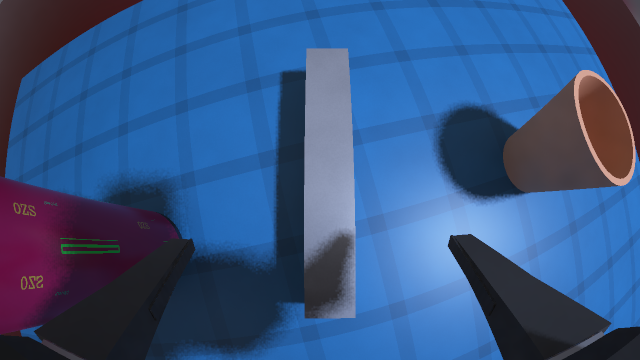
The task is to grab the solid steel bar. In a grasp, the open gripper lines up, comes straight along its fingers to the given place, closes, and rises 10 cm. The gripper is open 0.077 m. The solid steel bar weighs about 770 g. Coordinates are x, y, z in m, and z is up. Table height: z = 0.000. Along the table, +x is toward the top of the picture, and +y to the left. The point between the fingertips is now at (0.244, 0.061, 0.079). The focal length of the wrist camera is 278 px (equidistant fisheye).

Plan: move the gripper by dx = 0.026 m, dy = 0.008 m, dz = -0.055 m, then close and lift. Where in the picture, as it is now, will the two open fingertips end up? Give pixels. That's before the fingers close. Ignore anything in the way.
(229, 189) and (381, 187)

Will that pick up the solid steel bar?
Yes.
